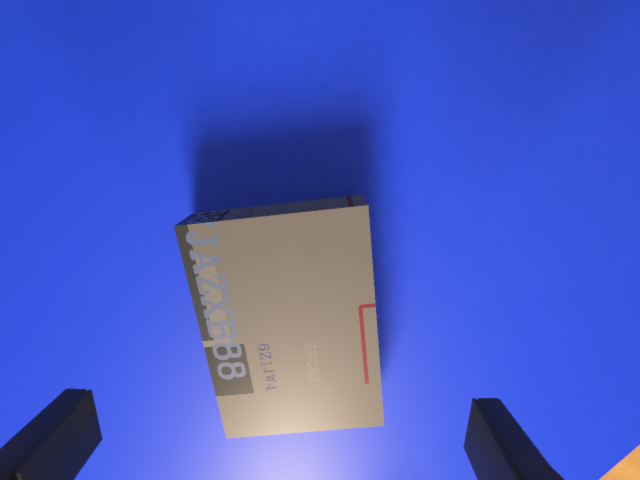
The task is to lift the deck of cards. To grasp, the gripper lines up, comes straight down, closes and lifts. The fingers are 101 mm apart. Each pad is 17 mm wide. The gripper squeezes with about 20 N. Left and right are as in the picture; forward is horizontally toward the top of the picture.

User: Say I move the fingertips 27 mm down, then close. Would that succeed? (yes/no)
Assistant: no

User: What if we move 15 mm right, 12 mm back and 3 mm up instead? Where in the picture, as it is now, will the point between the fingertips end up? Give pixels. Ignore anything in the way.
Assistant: [338, 463]

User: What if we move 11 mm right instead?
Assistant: [322, 419]

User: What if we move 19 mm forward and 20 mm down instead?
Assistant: [287, 318]

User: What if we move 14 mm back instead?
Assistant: [283, 457]

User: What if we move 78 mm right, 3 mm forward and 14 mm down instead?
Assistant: [540, 375]

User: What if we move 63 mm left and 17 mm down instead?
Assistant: [89, 376]
